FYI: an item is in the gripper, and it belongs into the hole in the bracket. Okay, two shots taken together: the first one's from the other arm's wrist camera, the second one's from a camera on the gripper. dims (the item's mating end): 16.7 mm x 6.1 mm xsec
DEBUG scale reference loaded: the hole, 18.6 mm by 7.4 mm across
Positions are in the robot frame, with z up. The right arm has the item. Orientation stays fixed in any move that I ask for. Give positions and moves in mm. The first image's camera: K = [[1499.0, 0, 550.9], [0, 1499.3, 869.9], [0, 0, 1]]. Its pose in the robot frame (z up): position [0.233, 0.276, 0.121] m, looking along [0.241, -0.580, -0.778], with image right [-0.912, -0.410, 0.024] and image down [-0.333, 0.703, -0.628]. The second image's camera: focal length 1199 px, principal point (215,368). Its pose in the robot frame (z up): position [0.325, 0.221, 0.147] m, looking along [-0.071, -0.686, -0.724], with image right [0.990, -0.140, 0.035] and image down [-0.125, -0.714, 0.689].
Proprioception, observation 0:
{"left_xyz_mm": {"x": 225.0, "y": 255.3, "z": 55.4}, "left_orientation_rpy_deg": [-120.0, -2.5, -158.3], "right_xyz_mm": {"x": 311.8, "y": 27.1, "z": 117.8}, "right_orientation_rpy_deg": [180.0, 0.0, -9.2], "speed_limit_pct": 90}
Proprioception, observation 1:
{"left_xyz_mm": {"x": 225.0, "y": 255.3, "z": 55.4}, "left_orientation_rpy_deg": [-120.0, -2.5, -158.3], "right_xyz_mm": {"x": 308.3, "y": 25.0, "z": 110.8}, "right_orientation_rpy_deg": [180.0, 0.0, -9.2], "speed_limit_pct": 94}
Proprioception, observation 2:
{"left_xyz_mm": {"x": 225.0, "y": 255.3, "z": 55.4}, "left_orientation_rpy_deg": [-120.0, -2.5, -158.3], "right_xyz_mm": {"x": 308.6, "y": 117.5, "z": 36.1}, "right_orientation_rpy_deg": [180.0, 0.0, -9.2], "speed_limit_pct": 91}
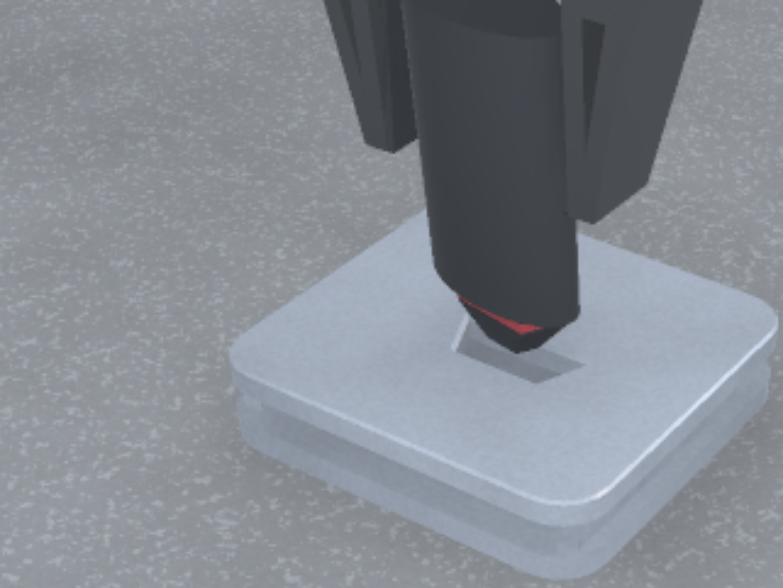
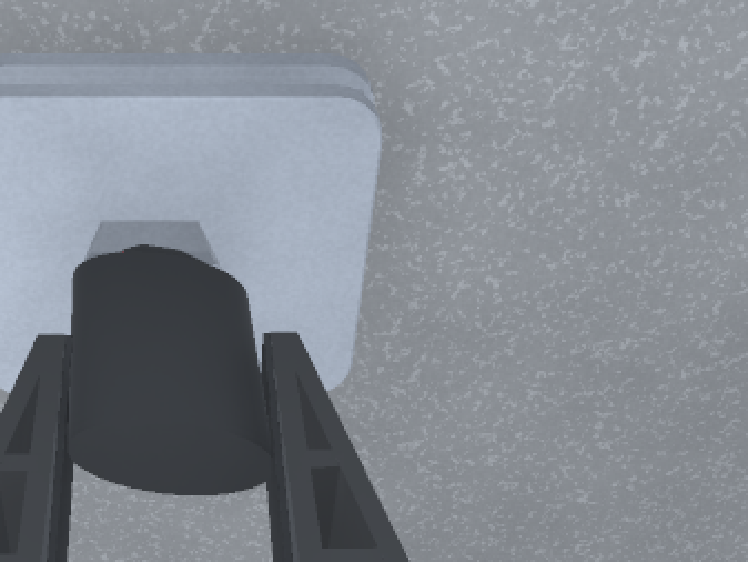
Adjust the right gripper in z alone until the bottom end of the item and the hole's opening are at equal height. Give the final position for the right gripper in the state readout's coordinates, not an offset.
{"x": 308.6, "y": 117.5, "z": 35.8}

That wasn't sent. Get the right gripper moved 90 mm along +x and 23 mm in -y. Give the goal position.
{"x": 398.6, "y": 94.5, "z": 36.1}
